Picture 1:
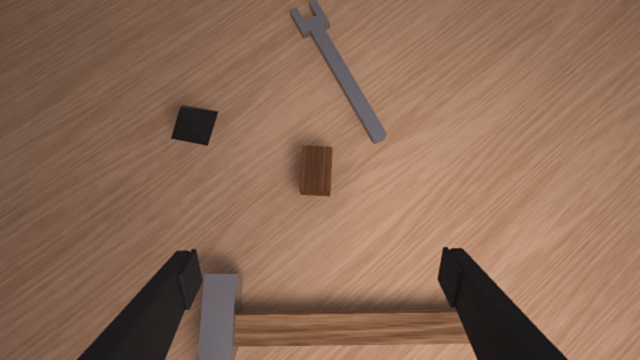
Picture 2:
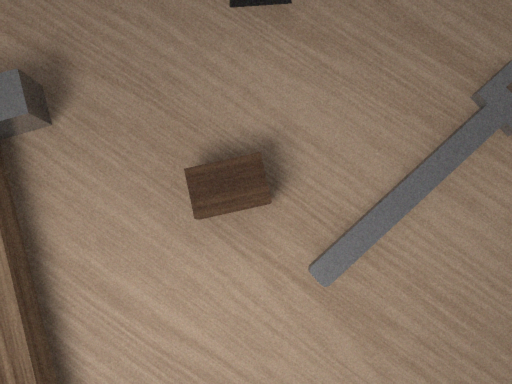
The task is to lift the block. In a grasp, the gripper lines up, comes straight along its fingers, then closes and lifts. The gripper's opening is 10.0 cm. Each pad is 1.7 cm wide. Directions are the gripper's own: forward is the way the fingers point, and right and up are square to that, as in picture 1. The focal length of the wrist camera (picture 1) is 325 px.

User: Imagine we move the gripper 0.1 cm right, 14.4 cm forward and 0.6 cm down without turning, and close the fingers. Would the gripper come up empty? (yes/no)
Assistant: no

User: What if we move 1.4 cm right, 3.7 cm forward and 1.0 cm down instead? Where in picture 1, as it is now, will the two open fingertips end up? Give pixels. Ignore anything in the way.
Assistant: [252, 235] and [440, 233]

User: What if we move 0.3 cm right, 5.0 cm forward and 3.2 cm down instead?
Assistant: [241, 252] and [408, 251]

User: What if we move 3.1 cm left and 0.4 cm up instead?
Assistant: [122, 257] and [365, 255]

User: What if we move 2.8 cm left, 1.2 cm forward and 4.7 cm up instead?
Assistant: [118, 150] and [375, 148]

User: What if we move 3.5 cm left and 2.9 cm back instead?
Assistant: [65, 323] and [365, 321]

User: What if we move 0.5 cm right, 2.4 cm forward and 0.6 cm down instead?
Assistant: [227, 243] and [430, 242]

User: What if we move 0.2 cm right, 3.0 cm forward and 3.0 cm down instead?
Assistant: [230, 272] and [416, 270]
